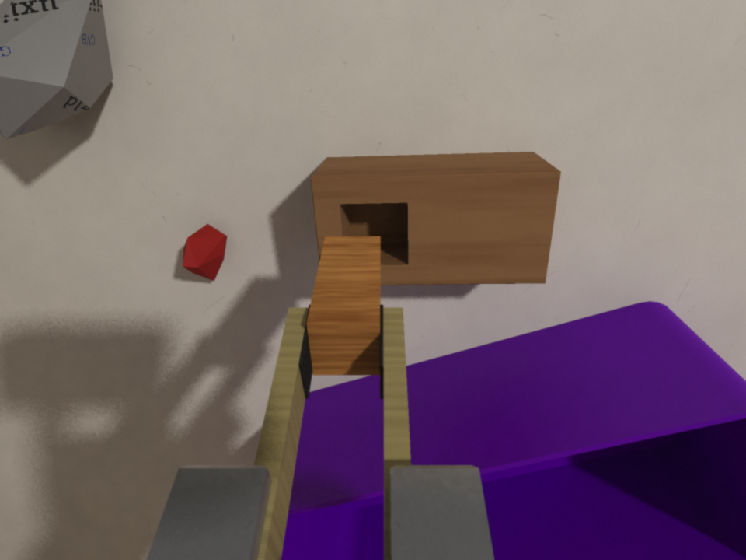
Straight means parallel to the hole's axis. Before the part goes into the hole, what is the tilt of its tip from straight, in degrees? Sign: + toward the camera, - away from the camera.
+8°

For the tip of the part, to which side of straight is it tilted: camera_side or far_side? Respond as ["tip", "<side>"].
["tip", "camera_side"]

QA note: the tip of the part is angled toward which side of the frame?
Left

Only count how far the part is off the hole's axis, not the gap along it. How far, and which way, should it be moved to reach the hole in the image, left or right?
5.3 mm right

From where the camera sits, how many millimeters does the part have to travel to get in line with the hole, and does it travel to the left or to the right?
5.3 mm, to the right

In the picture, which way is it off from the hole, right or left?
left

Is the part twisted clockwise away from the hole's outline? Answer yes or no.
Yes

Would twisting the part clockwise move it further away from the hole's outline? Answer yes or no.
Yes

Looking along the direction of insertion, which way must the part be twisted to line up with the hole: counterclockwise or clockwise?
counterclockwise
